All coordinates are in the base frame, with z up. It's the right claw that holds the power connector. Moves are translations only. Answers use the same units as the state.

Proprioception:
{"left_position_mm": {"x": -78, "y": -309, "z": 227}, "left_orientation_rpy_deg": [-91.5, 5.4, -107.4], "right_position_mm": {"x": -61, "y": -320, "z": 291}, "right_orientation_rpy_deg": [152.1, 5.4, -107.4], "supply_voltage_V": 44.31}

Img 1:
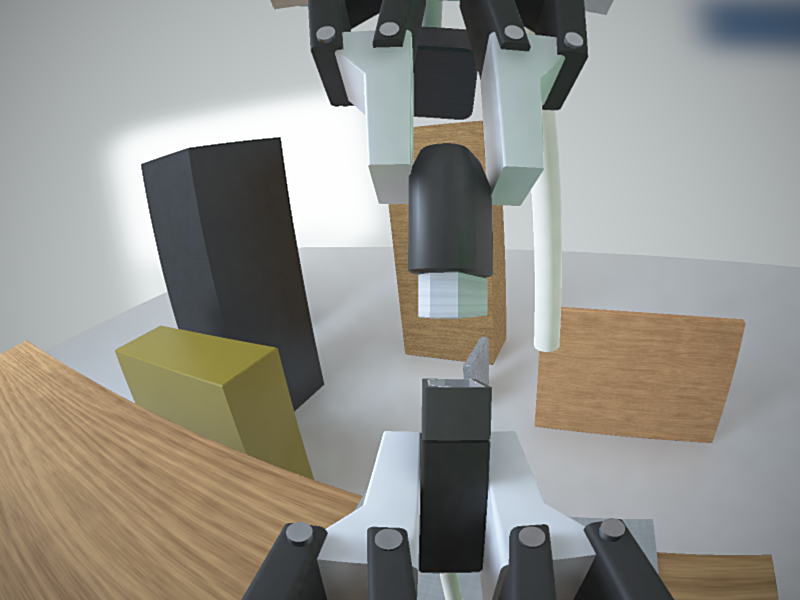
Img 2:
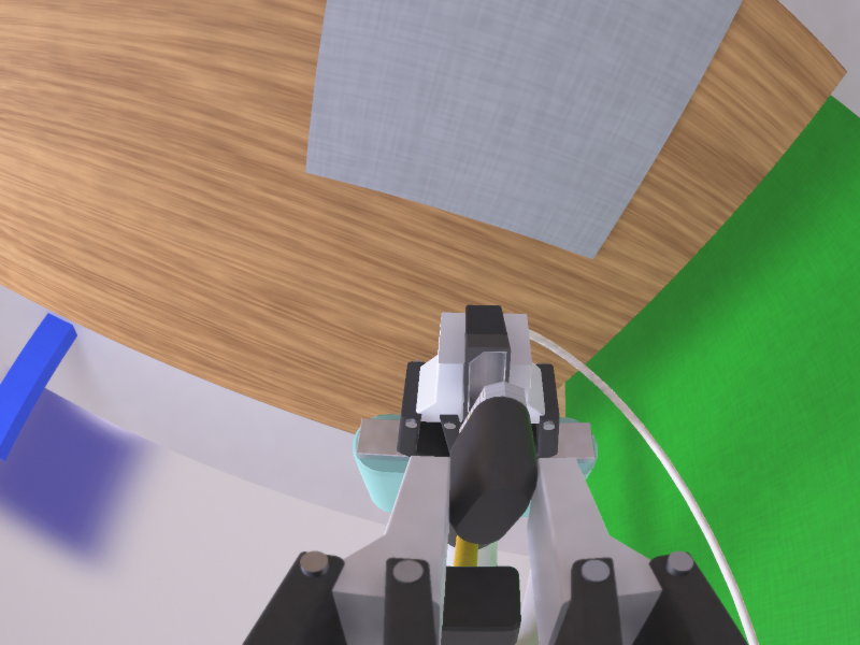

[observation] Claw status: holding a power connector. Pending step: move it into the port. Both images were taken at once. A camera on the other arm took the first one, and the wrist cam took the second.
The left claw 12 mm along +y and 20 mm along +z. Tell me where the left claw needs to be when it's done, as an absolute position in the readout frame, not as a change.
{"x": -78, "y": -297, "z": 247}
